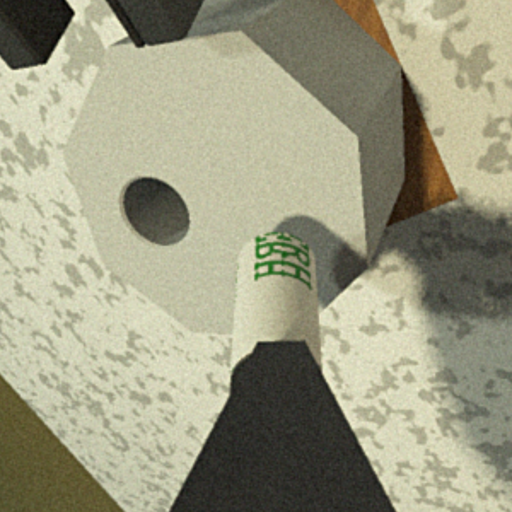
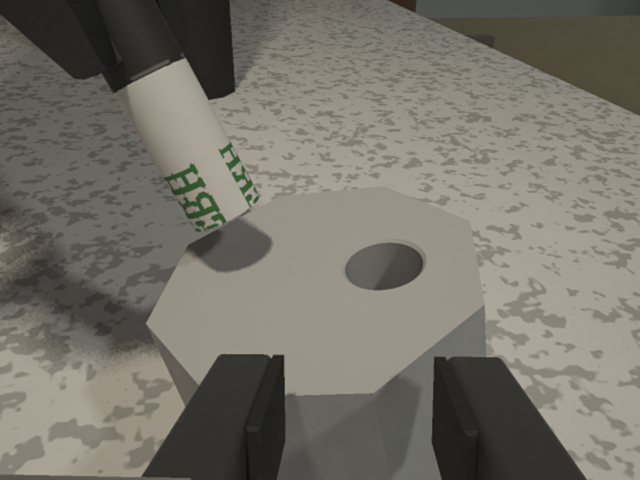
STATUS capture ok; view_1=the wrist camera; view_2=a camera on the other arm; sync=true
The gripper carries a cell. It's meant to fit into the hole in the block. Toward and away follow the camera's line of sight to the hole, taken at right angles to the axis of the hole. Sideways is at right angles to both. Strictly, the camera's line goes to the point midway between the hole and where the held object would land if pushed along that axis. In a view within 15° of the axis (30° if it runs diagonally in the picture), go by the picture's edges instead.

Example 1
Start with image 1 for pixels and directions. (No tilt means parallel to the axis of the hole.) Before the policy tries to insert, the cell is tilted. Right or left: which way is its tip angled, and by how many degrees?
Left, 18.1 degrees

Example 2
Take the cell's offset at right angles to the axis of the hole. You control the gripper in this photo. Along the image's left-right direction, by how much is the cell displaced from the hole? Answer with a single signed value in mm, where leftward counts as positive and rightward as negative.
-30.5 mm

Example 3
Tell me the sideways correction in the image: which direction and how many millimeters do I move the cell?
Left, 30.5 mm
